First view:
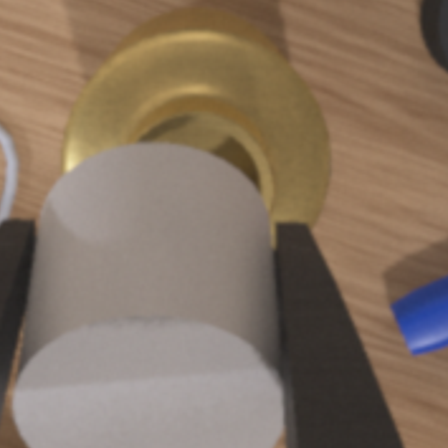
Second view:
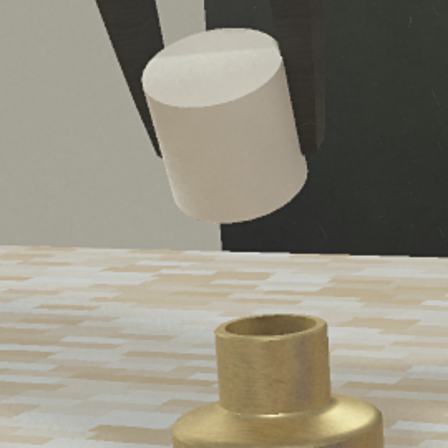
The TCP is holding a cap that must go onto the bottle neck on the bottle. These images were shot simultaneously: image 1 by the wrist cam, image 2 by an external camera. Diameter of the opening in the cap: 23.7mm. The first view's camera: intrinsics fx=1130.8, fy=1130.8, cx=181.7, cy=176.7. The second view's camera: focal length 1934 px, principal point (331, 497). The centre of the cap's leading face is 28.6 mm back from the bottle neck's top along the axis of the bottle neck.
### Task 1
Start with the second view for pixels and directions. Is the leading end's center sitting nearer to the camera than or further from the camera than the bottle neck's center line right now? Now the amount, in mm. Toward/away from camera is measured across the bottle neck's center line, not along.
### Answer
Further, 3 mm
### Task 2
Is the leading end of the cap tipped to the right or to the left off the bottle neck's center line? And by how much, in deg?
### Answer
Right, 8°
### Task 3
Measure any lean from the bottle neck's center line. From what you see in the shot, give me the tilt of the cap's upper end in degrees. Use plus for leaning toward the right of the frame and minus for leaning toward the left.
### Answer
-8°
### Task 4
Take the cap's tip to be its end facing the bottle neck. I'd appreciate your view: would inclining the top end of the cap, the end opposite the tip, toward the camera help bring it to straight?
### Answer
No
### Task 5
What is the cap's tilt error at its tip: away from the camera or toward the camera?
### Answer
The tip is off by 26° away from the camera.
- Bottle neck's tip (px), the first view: (195, 190)
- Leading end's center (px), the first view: (155, 233)
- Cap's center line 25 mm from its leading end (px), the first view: (150, 399)
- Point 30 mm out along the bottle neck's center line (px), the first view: (195, 245)
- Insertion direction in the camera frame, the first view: [0.01, -0.20, 0.98]
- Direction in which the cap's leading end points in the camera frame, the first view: [0.00, -0.62, 0.78]
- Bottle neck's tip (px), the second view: (270, 325)
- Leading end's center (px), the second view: (240, 182)
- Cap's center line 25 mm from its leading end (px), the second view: (213, 73)
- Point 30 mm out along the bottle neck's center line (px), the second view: (261, 175)
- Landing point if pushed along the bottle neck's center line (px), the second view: (250, 324)
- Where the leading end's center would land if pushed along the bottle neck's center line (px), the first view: (162, 183)
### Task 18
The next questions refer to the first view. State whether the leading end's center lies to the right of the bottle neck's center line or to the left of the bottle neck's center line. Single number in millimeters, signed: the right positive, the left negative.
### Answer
-5
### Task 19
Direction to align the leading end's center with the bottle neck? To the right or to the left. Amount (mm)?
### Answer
Right, 5 mm
